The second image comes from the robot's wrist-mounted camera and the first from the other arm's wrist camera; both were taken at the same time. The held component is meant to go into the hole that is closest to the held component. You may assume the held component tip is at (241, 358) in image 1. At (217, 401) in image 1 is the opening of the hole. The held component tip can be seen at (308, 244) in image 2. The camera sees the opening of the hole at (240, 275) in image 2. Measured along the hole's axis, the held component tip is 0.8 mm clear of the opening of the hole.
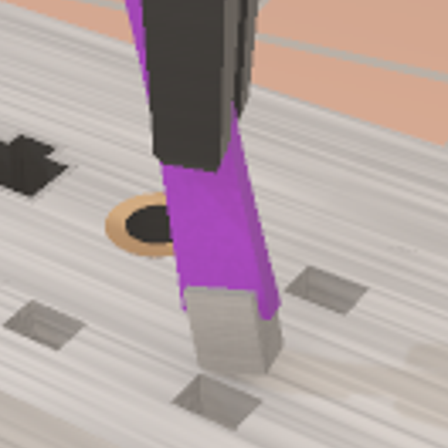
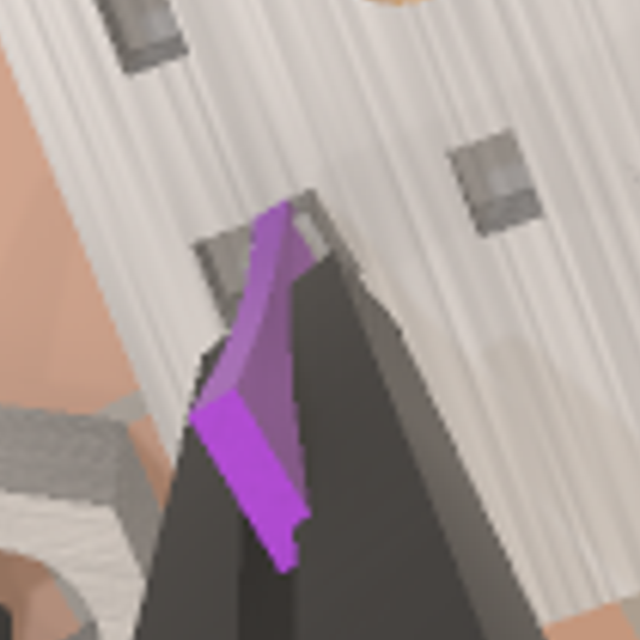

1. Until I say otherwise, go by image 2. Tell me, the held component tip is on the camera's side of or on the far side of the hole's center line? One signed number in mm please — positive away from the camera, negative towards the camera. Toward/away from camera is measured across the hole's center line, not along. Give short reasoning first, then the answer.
Image 2: tip at (308, 244), hole at (240, 275)
Image 1: tip at (241, 358), hole at (217, 401)
Let g be the gap along the axis, d the offset away from image 2's camera, and s the offset to the right in image 2
s ≈ 4.9 mm
In image 2 it looks -2.3 mm out along the axis: 0.4 g + 0.92 d - 0.03 s = -2.3
In image 1 it looks 4.0 mm out along the axis: 0.74 g - 0.55 d + 0.4 s = 4.0
Solving: g = 0.8 mm, d = -2.7 mm
So: -2.7
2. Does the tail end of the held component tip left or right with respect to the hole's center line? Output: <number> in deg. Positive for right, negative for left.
-4
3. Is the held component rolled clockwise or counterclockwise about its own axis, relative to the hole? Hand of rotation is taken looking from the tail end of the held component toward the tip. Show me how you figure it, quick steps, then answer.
Across its tip, its midline runs from (280, 261) to (336, 227)
Matched to the hole, that would run from (277, 255) to (339, 233)
So it's rolled about 11° counterclockwise
So: counterclockwise
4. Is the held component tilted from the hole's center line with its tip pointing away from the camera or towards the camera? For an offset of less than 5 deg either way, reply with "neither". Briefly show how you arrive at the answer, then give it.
If it were straight, the held component would be seen about 23° from end-on
It's seen about 13° from end-on
Its tail end leans 23 - 13 = 10° towards the camera, so its tip points away from the camera
So: away
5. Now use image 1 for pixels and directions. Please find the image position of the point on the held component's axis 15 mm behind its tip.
(215, 224)
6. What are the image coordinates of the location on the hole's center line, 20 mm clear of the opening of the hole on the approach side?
(214, 229)
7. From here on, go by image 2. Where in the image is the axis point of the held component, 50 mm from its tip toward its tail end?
(261, 465)
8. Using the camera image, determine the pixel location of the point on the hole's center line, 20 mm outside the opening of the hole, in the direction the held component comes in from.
(237, 405)
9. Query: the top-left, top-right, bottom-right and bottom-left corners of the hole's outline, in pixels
(191, 243), (255, 220), (290, 306), (225, 329)
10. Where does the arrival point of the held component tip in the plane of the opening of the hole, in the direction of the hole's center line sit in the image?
(308, 239)
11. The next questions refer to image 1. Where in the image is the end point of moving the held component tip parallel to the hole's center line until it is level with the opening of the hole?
(241, 365)
